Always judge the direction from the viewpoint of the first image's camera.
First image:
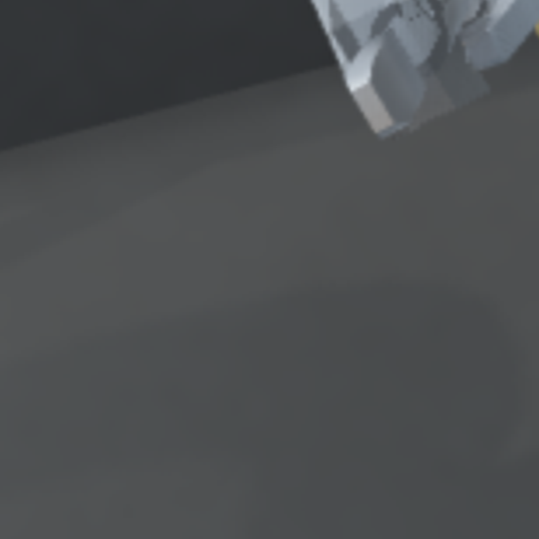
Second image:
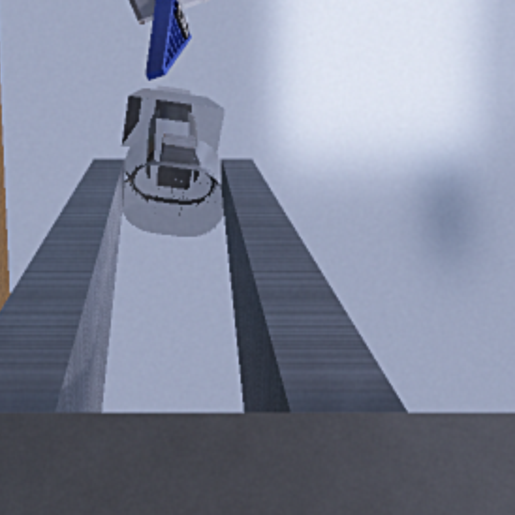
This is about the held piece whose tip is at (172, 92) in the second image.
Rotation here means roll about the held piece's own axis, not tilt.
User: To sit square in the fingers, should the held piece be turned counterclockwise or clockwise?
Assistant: Clockwise

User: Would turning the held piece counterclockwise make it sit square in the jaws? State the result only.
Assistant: No
